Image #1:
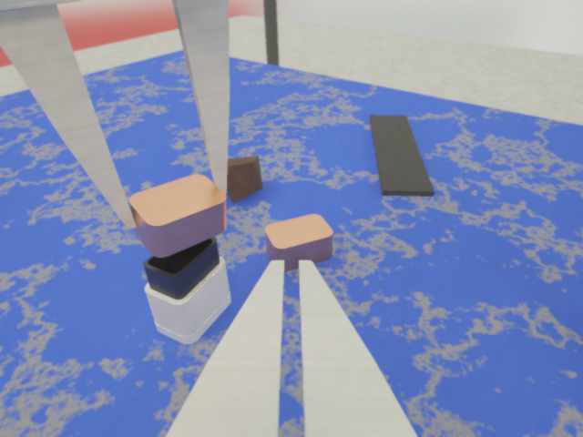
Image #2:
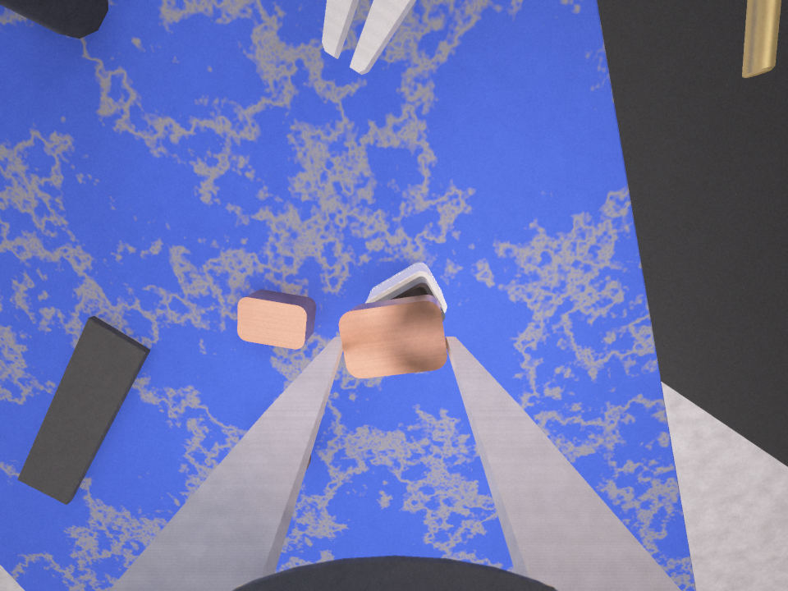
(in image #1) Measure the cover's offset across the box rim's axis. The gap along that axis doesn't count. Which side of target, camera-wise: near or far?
Far.
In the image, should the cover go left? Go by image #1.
Yes
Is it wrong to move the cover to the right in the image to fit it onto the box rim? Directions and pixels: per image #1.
Yes
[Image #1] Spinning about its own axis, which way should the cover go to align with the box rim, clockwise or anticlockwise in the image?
It should go anticlockwise.
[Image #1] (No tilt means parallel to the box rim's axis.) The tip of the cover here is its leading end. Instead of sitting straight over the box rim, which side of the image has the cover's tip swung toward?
Left
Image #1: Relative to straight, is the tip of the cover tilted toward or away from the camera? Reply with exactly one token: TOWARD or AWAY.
AWAY
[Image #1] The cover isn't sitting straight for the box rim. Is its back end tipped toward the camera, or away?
Toward
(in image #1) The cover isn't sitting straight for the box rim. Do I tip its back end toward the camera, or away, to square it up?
Away
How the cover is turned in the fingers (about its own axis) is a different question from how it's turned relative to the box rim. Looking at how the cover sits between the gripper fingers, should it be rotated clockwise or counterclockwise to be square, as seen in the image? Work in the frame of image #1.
Clockwise
